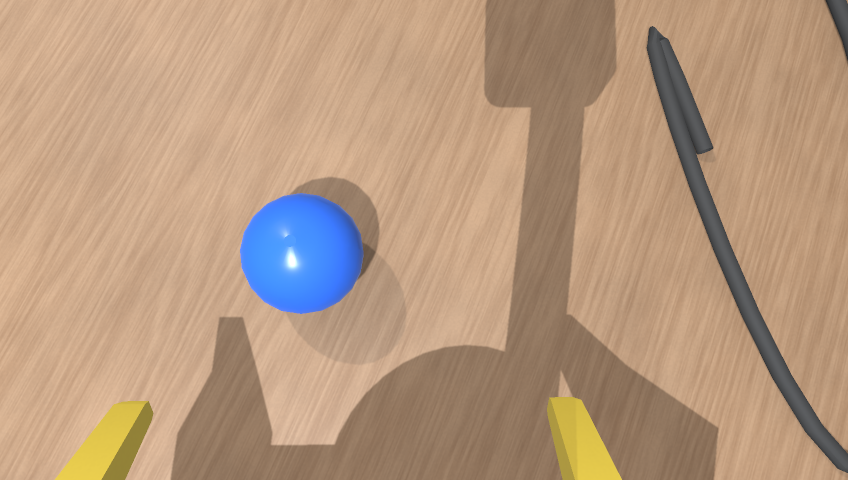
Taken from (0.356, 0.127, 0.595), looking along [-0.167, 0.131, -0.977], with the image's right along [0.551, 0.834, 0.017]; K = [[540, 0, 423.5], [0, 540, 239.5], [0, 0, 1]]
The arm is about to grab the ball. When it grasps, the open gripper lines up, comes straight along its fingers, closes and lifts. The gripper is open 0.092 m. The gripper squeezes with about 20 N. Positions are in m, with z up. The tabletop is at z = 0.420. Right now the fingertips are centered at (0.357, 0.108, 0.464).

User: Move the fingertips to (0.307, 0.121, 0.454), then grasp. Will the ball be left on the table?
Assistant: Yes.

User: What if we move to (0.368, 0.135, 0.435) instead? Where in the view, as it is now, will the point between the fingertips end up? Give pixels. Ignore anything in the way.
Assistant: (460, 376)

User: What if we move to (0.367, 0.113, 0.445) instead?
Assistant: (396, 423)

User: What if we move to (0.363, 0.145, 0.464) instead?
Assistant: (494, 339)

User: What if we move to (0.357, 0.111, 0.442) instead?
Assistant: (366, 393)

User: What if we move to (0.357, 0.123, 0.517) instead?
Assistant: (396, 377)

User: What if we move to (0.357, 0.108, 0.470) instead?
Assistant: (347, 407)

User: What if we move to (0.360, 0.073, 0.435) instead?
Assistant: (260, 479)
